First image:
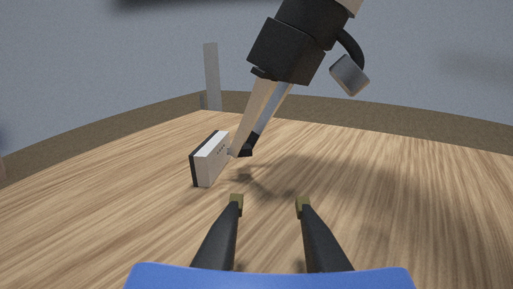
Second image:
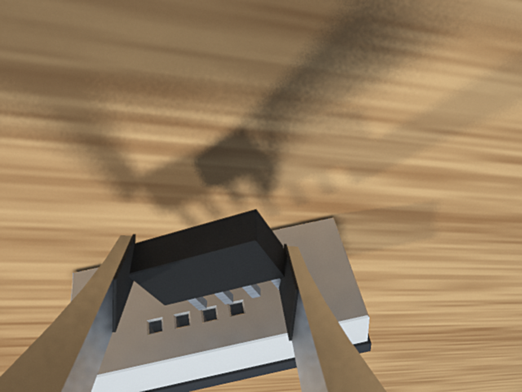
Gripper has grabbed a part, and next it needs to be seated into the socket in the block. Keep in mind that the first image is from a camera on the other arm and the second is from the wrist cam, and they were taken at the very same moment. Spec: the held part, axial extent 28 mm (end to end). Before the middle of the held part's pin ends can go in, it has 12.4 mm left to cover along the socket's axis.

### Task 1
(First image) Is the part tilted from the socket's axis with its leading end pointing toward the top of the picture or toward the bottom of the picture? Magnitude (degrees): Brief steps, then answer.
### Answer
Leading end at (226, 151)
20 mm back along its center line: (243, 149)
If it were straight, that would be at (243, 151)
The difference has a component of 2.0 px toward the top of the picture
At about 0.87 px/mm, that's 2.0 / 0.87 = 2.3 mm
Its back end leans asin(2.3 / 20) = 7° that way, so its leading end points toward the bottom of the picture
Final answer: down, 7°
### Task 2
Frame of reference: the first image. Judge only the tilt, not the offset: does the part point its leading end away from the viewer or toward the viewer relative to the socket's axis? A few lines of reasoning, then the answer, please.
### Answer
If it were straight, the part would be seen about 72° from end-on
It's seen about 88° from end-on
Its back end leans 88 - 72 = 16° away from the viewer, so its leading end points toward the viewer
Final answer: toward
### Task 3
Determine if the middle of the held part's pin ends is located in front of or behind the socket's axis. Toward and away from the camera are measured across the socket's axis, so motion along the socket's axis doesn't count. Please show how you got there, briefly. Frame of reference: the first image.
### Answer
The first image: leading end at (226, 151), socket at (221, 149)
The second image: leading end at (242, 296), socket at (195, 317)
Let g be the gap along the axis, d the offset away from the first image's camera, and s the offset downward in the first image
s ≈ 1.9 mm
In the first image it looks 6.7 mm out along the axis: 0.94 g + 0.33 d = 6.7
In the second image it looks 13.4 mm across the axis (right is positive): -0.8 d + 0.6 s = 13.4
Solving: g = 12.5 mm, d = -15.3 mm
Final answer: in front
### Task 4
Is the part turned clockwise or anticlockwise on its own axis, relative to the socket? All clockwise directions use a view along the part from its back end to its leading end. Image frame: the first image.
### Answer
clockwise
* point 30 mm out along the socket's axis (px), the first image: (244, 150)
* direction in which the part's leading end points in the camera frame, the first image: [-0.99, 0.08, -0.09]
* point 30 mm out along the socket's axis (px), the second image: (171, 257)
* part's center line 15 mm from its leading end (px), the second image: (217, 269)
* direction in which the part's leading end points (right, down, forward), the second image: [0.40, 0.58, 0.71]
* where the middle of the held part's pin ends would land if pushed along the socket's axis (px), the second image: (248, 319)
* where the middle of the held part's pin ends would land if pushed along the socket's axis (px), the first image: (216, 150)
